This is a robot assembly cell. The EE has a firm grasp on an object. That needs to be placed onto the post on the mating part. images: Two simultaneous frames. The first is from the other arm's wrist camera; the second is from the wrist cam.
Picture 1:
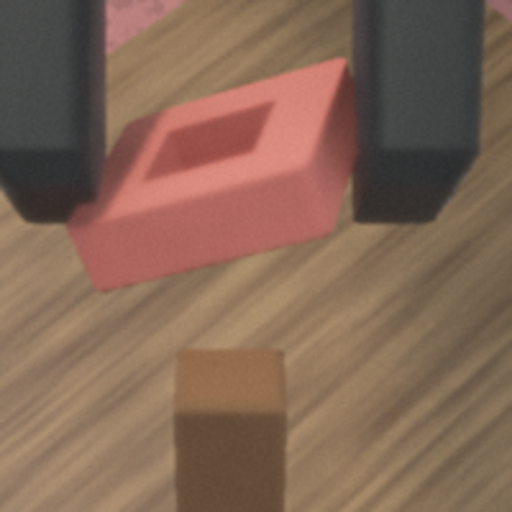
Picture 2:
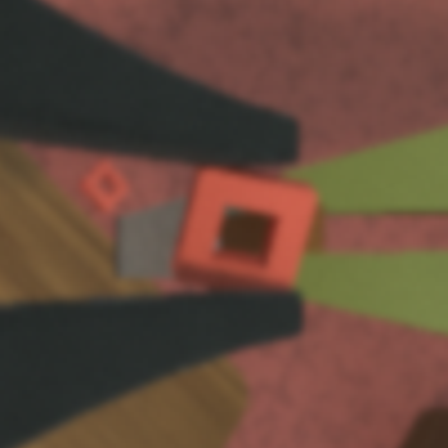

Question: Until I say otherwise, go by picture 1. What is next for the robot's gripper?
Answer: Swing the object's back end 21° right and 4° toward the camera, pivoting on its leading end. Twist it 12° counterclockwise, as seen from its back end. Move the object 10.0 mm toward the camera. Then slide it straight on.
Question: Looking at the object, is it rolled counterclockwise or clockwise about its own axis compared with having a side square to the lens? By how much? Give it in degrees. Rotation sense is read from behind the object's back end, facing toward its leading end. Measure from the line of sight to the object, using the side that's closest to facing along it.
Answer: Clockwise, 21°
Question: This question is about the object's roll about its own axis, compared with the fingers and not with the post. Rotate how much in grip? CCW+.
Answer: +12°
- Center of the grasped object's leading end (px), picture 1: (235, 206)
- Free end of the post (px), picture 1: (230, 374)
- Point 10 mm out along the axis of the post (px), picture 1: (230, 218)
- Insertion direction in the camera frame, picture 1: [0.00, 0.77, 0.63]
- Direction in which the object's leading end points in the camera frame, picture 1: [0.36, 0.76, 0.54]
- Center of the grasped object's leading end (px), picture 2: (240, 225)
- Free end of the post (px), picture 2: (303, 228)
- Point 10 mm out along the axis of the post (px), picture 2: (324, 226)
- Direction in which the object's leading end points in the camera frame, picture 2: [-0.24, -0.36, 0.90]
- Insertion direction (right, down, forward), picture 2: [-0.31, 0.00, 0.95]
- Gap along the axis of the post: 5.7 mm
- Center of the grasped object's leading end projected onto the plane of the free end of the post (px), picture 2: (231, 226)
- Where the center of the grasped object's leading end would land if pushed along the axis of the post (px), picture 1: (235, 287)
